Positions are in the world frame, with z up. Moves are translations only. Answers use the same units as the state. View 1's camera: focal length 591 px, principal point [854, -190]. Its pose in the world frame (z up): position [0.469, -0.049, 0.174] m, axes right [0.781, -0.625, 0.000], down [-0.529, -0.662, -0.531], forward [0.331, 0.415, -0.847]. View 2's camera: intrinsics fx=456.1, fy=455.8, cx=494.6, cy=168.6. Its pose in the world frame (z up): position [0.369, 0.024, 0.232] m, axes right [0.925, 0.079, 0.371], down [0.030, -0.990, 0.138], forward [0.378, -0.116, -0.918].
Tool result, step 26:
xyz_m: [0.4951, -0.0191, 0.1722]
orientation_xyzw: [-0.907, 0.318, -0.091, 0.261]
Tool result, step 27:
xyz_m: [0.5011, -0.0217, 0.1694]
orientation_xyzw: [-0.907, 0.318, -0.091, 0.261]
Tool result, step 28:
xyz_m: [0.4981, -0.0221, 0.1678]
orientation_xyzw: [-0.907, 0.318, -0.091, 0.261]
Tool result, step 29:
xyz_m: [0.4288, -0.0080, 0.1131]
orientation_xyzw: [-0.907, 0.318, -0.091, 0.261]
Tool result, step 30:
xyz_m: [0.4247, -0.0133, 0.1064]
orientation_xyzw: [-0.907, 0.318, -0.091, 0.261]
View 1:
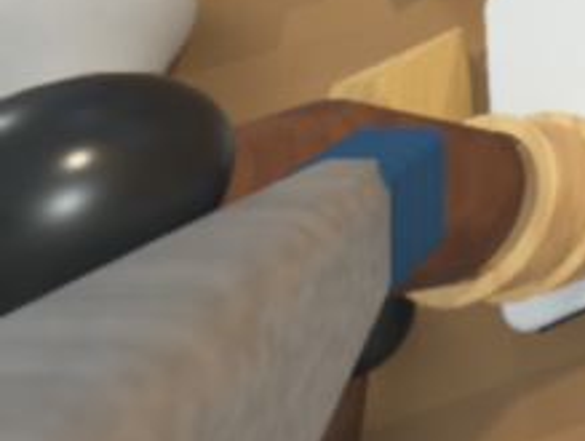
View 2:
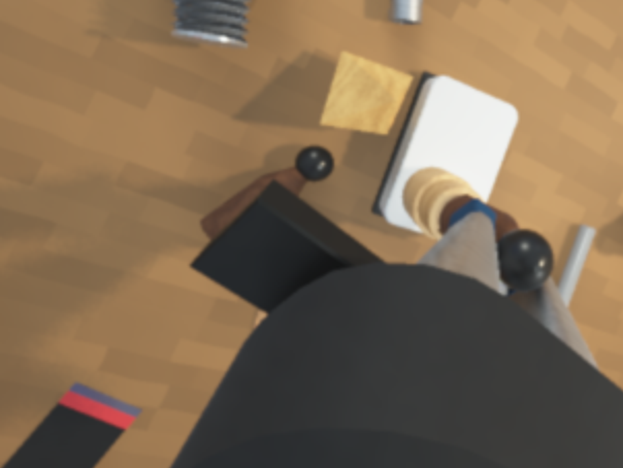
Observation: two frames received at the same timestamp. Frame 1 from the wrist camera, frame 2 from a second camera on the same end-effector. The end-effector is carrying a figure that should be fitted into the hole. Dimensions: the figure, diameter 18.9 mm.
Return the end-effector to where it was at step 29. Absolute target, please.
[0.4288, -0.0080, 0.1131]
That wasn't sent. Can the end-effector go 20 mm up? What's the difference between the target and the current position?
[0.0000, 0.0000, 0.0200]
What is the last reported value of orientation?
[-0.907, 0.318, -0.091, 0.261]
